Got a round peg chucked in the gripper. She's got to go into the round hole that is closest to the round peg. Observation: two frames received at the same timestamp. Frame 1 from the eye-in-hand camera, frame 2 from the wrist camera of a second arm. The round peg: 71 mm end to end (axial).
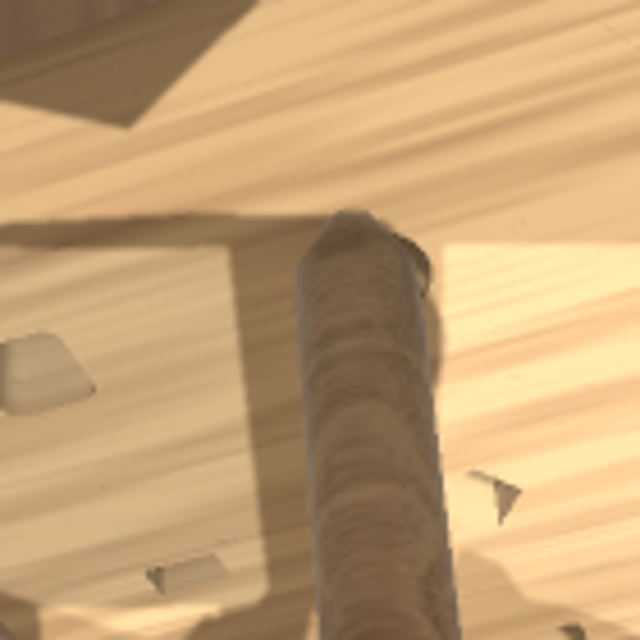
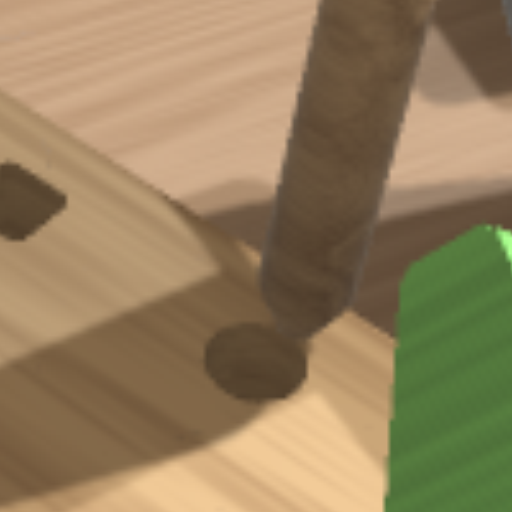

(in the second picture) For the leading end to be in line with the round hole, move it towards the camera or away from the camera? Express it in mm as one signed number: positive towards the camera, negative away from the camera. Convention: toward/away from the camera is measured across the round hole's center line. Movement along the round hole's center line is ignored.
5
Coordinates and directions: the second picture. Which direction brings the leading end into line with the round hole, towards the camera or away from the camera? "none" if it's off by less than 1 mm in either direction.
towards
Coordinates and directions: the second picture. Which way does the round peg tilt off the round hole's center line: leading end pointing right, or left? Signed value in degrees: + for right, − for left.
-1.4
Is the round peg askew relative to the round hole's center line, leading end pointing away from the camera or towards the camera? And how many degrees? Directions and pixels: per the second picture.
towards, 1.7°
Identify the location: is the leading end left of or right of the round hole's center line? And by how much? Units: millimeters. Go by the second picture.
right, 3 mm
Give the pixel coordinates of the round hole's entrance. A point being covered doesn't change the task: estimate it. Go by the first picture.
[371, 277]
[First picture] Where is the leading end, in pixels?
[351, 229]
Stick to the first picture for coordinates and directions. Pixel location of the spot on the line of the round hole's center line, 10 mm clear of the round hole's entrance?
[381, 373]
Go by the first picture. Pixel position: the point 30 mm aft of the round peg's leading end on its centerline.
[380, 538]
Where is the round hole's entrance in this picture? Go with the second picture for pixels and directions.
[255, 362]
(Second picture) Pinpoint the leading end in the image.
[296, 324]
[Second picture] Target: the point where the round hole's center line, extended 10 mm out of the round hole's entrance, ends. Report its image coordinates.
[269, 292]
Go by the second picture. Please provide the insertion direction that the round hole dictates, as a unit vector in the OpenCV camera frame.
[-0.05, 0.71, 0.70]
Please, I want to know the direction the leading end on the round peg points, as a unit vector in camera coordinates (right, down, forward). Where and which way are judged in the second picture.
[-0.08, 0.73, 0.68]
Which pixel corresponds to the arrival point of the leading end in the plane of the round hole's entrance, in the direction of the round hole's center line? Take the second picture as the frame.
[295, 329]
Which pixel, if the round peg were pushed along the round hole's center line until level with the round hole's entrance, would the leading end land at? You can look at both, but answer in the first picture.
[351, 222]
